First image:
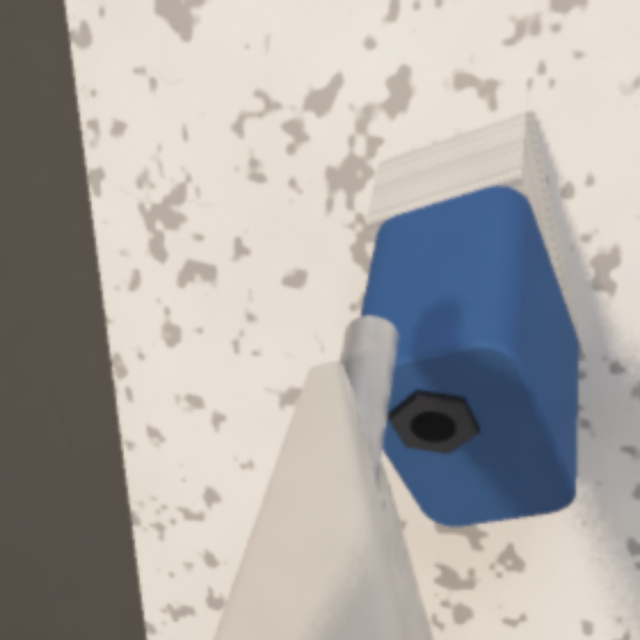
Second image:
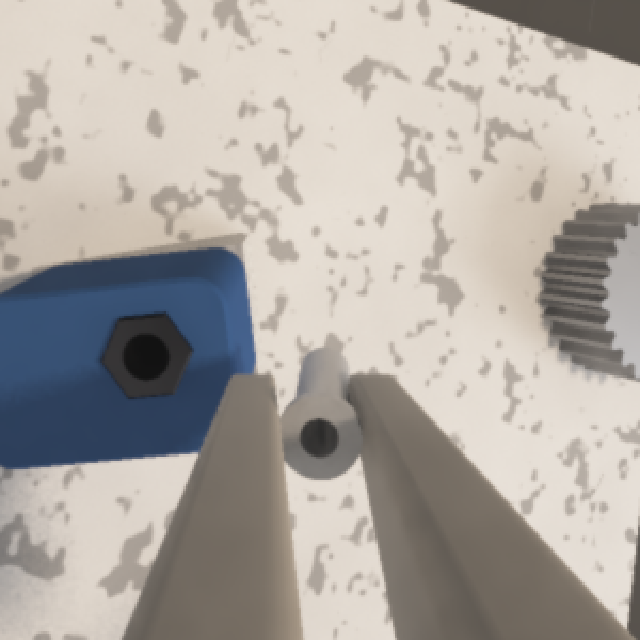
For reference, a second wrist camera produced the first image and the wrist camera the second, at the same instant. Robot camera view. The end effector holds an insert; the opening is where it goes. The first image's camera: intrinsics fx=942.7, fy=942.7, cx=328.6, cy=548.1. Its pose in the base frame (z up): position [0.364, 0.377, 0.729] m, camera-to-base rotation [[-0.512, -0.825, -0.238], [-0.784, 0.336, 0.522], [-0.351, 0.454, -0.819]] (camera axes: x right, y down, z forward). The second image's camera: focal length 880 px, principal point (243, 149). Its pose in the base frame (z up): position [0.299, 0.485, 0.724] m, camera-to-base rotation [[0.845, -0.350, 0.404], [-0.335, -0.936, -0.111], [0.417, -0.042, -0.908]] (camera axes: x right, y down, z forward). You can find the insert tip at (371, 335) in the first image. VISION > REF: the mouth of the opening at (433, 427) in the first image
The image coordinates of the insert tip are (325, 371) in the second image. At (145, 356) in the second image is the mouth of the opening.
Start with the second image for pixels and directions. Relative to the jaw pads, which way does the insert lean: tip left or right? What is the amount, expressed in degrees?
right, 7°
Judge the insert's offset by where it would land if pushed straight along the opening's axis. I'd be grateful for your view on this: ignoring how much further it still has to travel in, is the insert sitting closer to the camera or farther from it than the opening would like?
closer
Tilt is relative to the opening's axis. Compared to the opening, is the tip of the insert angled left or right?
Right.
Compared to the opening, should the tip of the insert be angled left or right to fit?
Left.
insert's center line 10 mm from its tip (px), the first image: (362, 388)
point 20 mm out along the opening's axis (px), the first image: (421, 521)
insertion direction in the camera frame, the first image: [0.16, -0.83, 0.54]
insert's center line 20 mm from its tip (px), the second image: (321, 411)
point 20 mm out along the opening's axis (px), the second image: (120, 391)
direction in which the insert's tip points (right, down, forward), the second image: [0.12, -0.02, 0.99]
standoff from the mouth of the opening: 9 mm
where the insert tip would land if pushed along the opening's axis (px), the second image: (324, 357)
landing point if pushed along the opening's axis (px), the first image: (379, 293)
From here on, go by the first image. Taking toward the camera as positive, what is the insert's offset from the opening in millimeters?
28 mm
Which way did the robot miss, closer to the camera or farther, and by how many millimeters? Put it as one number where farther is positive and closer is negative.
-28 mm
